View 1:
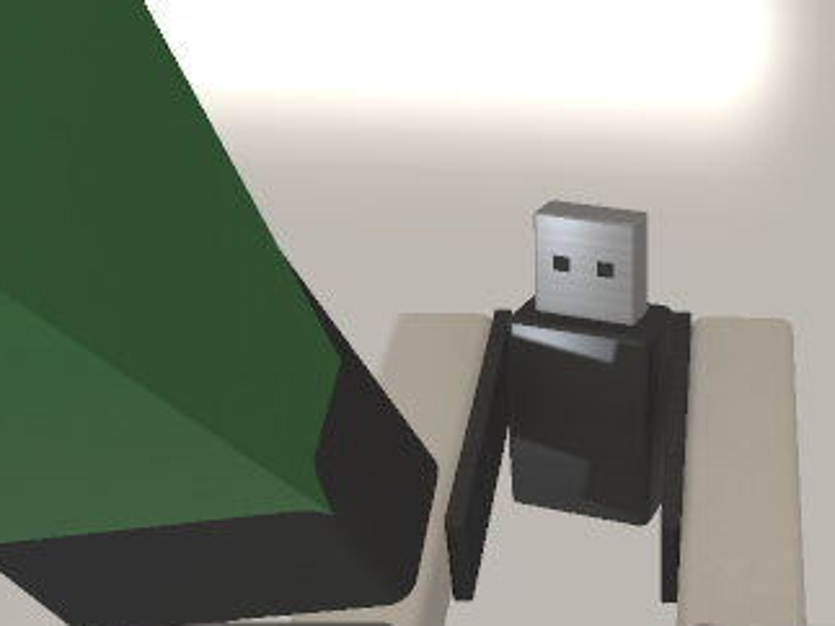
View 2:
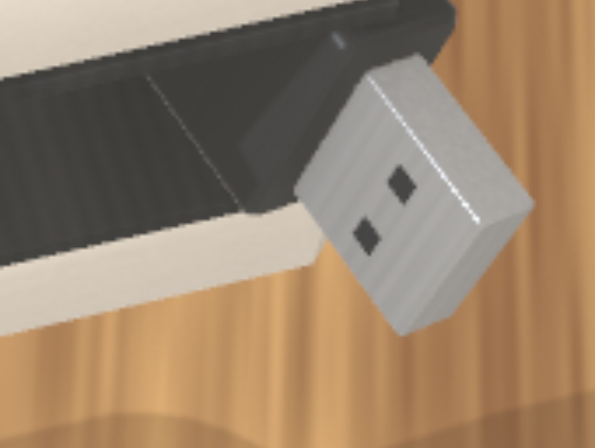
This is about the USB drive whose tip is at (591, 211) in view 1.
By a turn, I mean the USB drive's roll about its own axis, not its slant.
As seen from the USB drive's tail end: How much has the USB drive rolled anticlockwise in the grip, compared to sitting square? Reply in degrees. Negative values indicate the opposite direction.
18
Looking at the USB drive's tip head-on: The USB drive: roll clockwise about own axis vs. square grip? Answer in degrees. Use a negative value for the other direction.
18
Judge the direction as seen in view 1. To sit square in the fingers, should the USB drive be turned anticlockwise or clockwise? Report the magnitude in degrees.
18° anticlockwise
